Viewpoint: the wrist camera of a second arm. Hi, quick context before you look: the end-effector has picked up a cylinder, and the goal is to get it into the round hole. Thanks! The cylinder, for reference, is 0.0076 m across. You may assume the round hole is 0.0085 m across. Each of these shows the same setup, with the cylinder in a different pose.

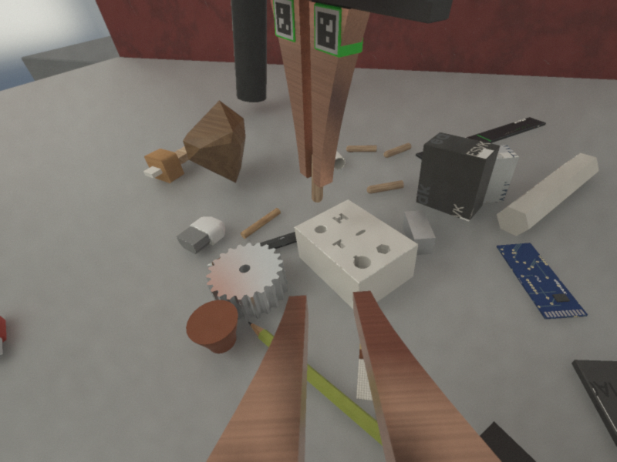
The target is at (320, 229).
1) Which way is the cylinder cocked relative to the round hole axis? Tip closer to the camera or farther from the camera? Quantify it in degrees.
Farther, 4°
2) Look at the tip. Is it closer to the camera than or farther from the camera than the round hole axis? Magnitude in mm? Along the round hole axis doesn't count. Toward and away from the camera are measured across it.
Farther, 4.5 mm
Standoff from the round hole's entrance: 20.5 mm

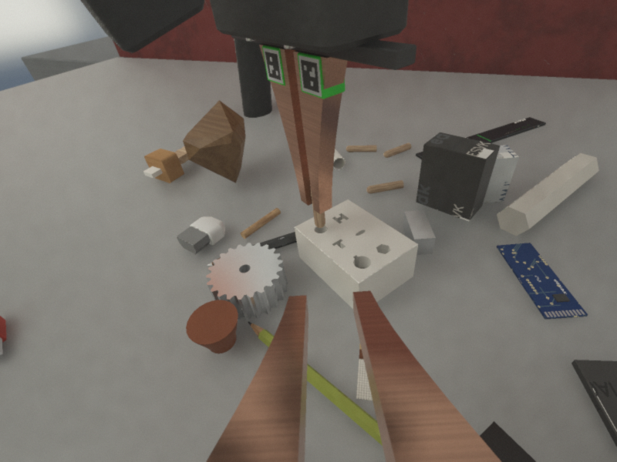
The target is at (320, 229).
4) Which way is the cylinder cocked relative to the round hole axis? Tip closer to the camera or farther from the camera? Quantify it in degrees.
0°
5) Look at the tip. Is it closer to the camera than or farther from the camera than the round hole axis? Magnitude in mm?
0.0 mm
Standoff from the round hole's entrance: 2.2 mm

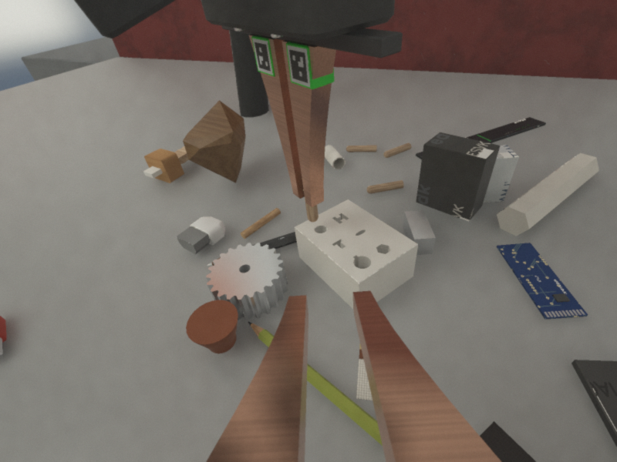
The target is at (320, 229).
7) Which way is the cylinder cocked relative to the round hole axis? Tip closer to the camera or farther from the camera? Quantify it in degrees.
Closer, 2°
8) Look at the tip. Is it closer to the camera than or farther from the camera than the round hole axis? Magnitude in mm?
Farther, 1.7 mm
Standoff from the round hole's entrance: 6.5 mm

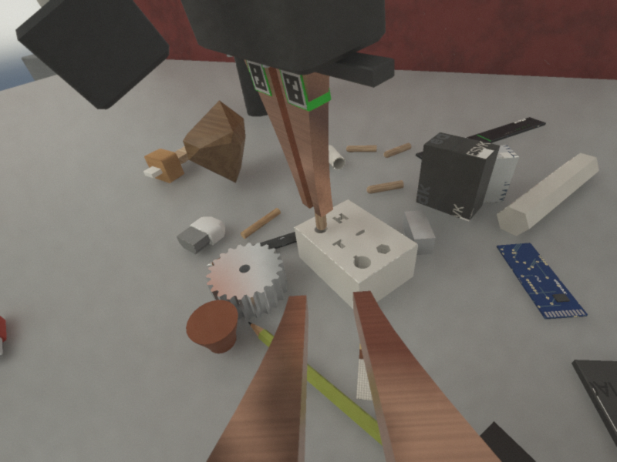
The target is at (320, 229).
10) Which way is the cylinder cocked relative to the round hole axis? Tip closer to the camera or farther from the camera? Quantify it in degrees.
0°
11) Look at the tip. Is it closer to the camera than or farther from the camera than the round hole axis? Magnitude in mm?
Closer, 1.1 mm
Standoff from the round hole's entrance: 1.1 mm

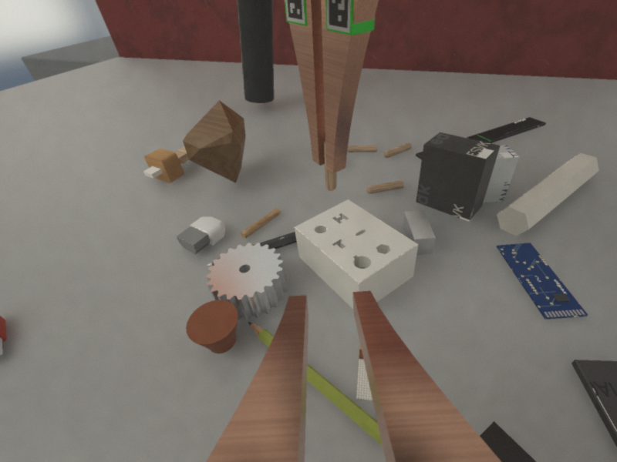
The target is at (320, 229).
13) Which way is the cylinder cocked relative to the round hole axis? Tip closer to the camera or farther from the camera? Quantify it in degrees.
Farther, 2°
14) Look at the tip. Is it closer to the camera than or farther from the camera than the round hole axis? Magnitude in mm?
Farther, 9.0 mm
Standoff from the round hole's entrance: 25.6 mm

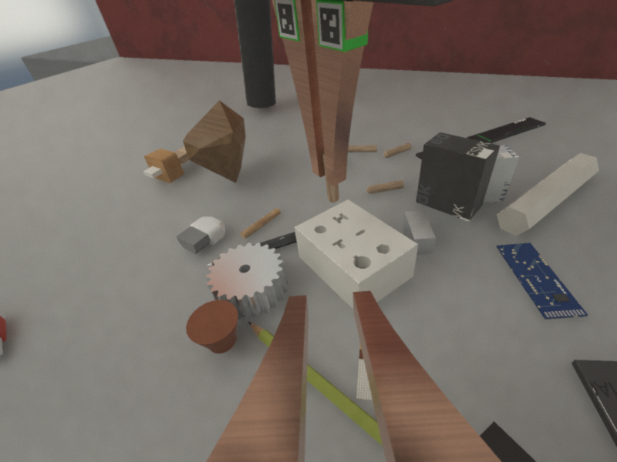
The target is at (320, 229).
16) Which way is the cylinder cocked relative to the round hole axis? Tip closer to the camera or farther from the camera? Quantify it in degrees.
Closer, 1°
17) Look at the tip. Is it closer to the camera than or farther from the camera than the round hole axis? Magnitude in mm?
Farther, 1.6 mm
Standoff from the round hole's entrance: 21.1 mm

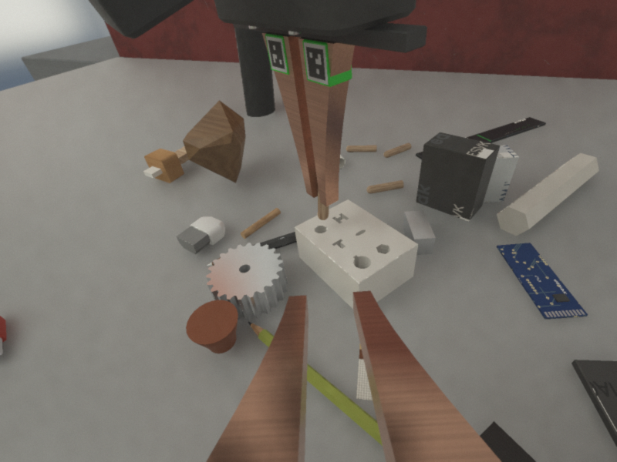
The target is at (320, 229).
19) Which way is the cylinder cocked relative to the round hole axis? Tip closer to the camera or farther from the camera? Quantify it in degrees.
Farther, 2°
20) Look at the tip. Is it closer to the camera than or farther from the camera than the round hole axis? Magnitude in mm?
Farther, 1.6 mm
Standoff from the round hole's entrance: 7.4 mm

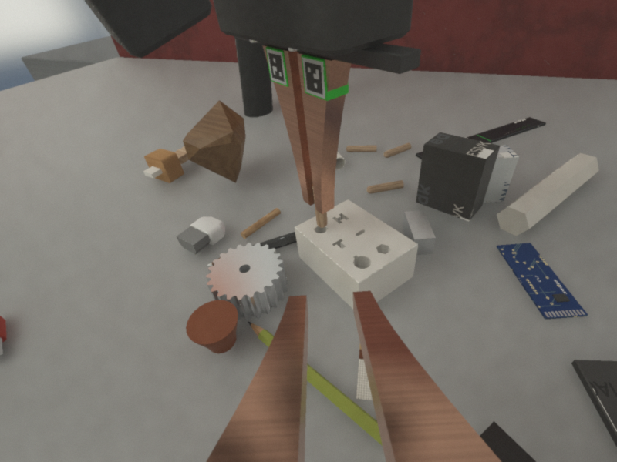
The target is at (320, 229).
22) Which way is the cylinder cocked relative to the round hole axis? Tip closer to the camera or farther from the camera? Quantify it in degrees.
0°
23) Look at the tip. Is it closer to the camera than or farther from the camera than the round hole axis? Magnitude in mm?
Farther, 1.1 mm
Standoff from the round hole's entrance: 1.3 mm
